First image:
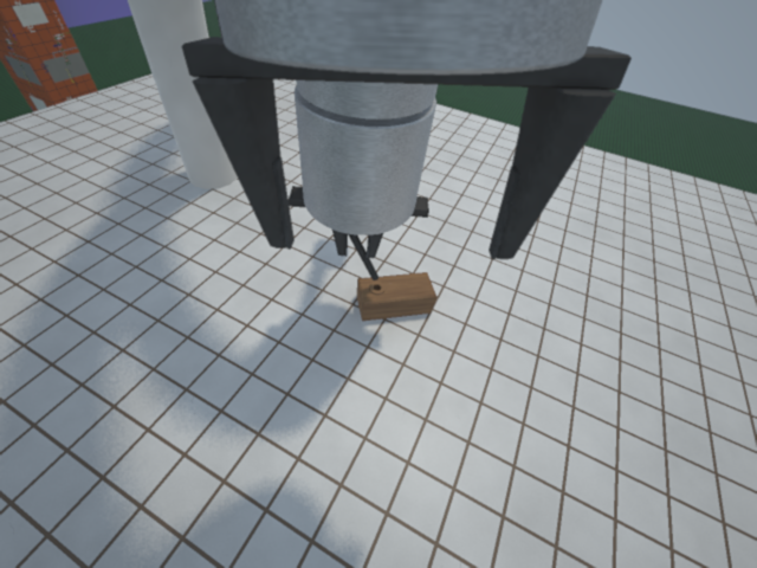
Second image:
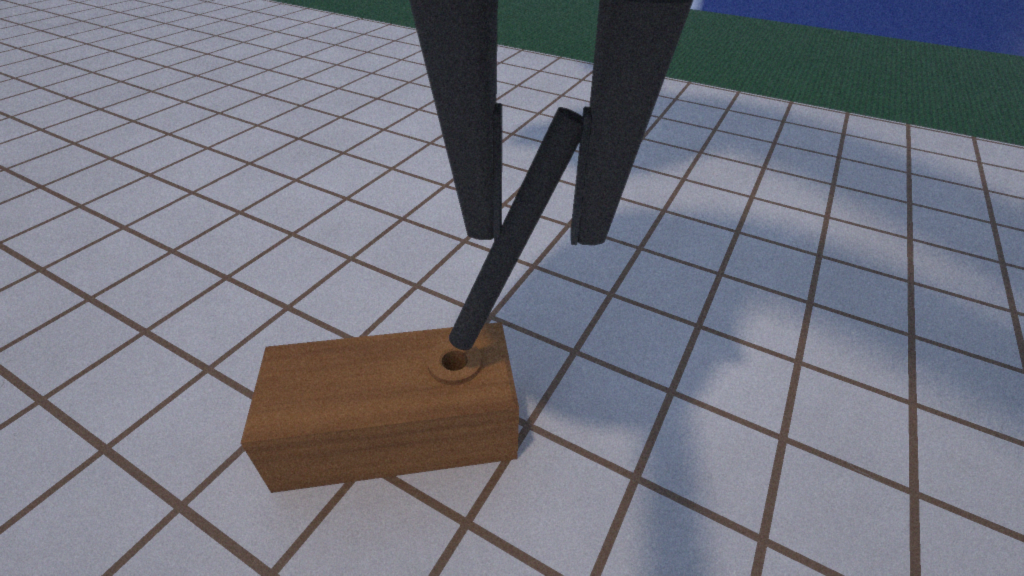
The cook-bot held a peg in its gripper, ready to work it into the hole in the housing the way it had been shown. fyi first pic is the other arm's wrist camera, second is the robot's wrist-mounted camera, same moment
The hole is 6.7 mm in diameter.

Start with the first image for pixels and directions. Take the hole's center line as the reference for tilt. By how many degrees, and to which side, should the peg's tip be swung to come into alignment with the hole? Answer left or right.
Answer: 22 degrees, left

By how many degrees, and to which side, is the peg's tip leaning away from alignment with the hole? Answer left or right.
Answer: 22 degrees, right

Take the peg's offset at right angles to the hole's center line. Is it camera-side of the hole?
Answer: No.

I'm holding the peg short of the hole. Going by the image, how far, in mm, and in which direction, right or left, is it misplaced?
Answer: 2.6 mm, left

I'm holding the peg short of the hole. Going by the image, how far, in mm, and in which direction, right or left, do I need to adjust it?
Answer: 2.6 mm, right

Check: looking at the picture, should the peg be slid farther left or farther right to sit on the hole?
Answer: Farther right

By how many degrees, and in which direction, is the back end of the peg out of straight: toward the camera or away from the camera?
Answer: 8°, toward the camera
